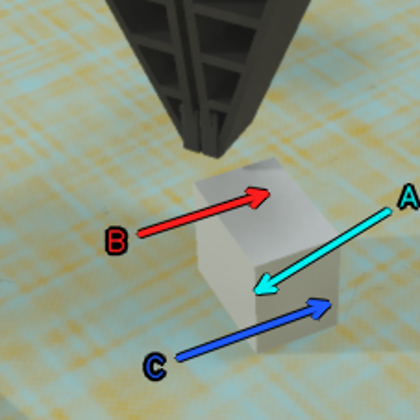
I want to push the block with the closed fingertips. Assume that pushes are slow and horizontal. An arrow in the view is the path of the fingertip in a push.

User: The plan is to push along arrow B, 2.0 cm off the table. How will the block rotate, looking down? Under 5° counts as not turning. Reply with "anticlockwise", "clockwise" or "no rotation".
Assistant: clockwise
